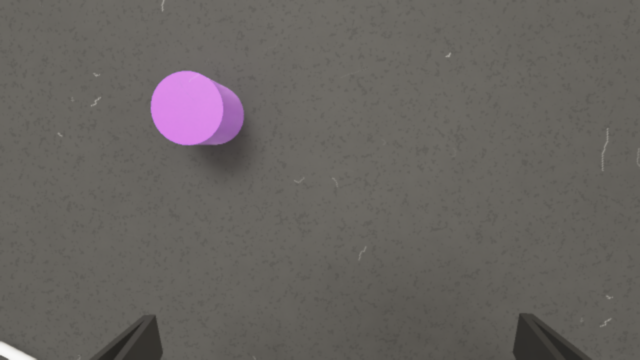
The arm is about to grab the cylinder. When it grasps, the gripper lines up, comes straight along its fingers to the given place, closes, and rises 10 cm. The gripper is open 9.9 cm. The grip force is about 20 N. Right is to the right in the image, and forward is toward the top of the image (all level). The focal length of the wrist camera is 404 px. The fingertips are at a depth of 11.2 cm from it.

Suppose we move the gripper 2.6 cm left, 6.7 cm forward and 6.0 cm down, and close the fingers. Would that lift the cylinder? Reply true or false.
true

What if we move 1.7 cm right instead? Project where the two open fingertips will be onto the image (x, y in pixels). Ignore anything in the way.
[218, 335] and [578, 334]

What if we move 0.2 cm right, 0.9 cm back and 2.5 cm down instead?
[198, 325] and [487, 324]

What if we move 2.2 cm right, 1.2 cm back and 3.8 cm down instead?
[260, 318] and [526, 317]

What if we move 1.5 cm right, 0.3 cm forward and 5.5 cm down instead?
[251, 266] and [492, 264]
